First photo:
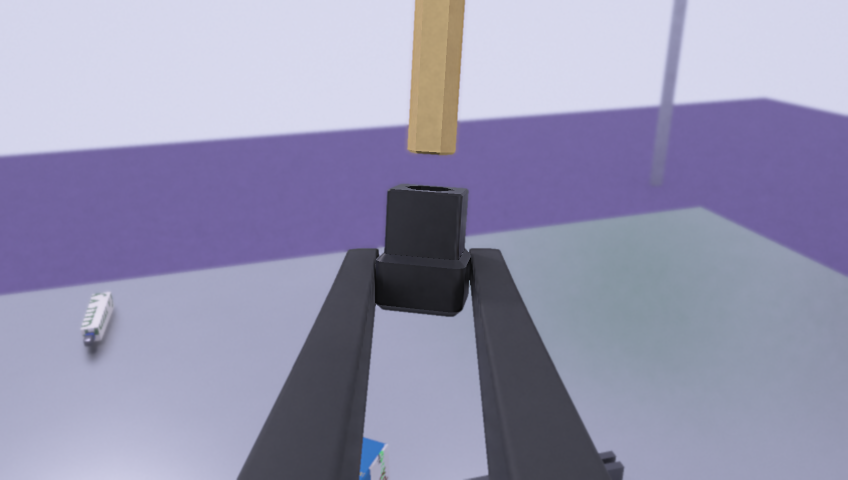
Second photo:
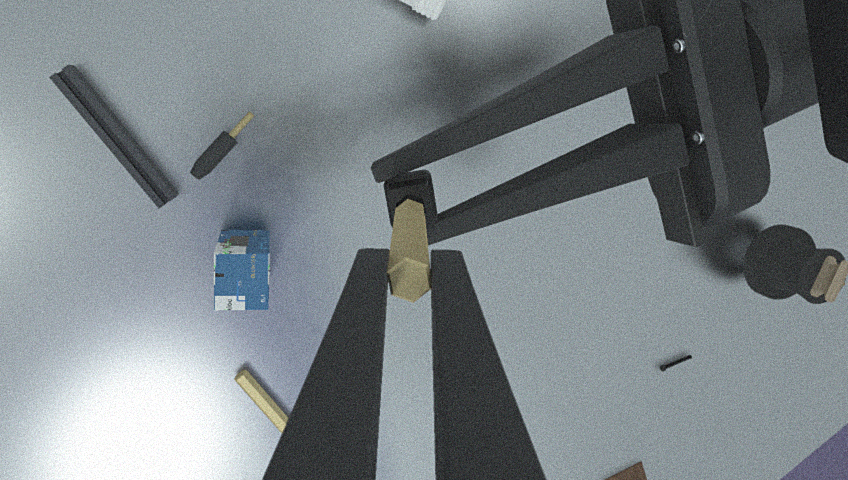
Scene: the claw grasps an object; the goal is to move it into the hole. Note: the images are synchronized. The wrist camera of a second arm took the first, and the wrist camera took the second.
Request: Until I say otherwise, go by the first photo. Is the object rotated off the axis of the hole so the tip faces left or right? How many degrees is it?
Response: 0°
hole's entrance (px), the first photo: (429, 188)
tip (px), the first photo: (431, 153)
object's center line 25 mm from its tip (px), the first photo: (438, 21)
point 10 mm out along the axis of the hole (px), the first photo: (432, 137)
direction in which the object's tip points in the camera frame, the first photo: [-0.06, 0.98, 0.19]
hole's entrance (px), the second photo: (410, 209)
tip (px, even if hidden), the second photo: (410, 213)
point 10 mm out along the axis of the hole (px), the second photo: (410, 215)
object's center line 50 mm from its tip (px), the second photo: (409, 257)
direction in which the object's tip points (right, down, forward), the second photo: [-0.02, -0.24, 0.97]
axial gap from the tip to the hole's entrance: 6.8 mm
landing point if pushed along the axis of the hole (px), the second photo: (410, 209)
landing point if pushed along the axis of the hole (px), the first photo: (429, 188)
